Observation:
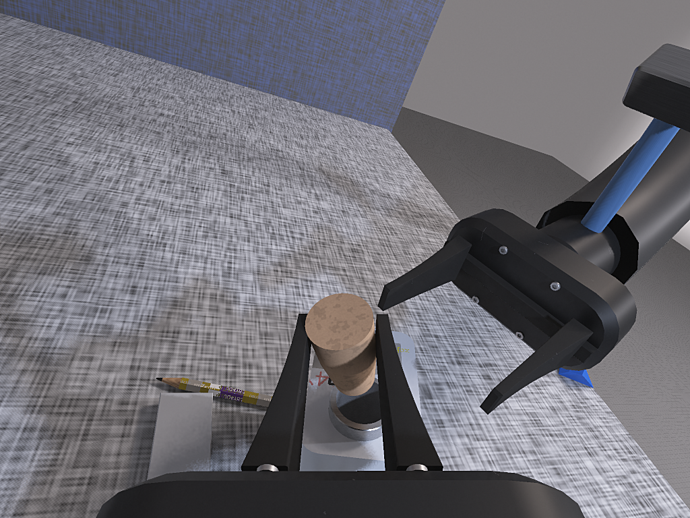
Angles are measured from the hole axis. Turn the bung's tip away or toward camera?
toward

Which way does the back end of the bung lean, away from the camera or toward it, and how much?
Toward the camera, 14 degrees.

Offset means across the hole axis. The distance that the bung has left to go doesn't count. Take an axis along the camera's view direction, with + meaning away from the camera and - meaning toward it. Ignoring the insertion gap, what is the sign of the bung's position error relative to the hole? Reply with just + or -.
+

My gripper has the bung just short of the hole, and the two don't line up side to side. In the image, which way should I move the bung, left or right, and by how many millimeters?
Right, 6 mm

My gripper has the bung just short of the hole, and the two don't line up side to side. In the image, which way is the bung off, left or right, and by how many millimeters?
Left, 6 mm

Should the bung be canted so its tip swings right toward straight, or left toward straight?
Left

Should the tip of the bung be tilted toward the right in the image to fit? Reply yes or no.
no
